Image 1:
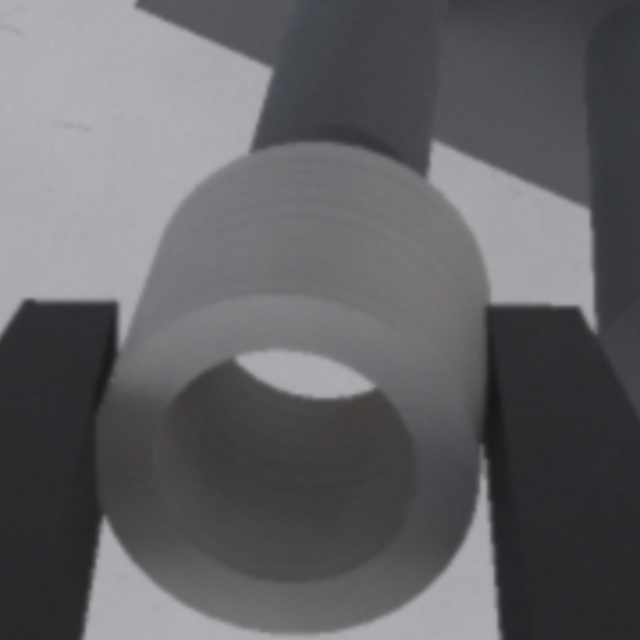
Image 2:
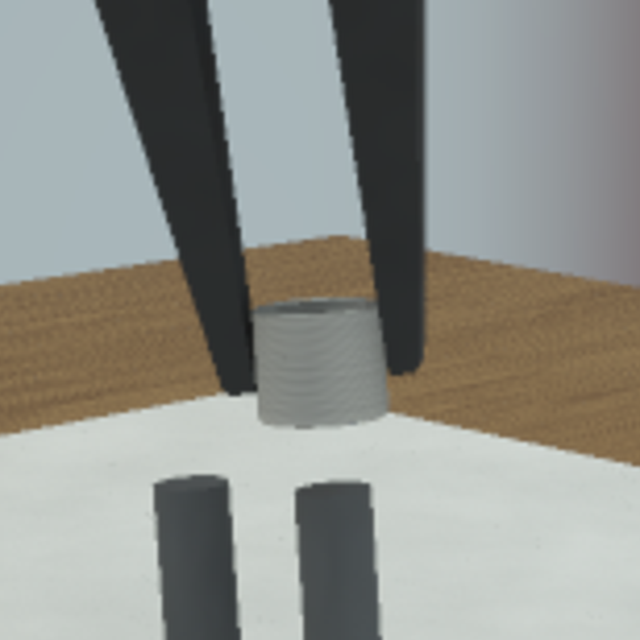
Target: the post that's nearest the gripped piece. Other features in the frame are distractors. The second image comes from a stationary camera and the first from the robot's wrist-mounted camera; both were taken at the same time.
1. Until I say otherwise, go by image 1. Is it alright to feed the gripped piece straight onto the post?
No. Shift the gripped piece 1 mm away from the camera. Then push it straight on.
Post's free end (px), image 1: (330, 209)
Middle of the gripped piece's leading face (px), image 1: (320, 295)
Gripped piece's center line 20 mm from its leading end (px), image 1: (288, 454)
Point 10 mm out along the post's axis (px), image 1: (317, 272)
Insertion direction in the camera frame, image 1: [0.05, -0.27, 0.96]
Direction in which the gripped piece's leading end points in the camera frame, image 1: [0.06, -0.27, 0.96]
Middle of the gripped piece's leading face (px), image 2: (323, 416)
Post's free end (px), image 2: (332, 488)
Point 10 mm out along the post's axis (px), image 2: (329, 438)
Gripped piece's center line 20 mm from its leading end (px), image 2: (317, 315)
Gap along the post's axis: 15 mm
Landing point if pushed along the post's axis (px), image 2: (328, 489)
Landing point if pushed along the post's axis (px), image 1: (338, 202)

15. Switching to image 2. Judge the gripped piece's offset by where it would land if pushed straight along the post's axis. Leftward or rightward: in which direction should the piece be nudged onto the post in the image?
Rightward
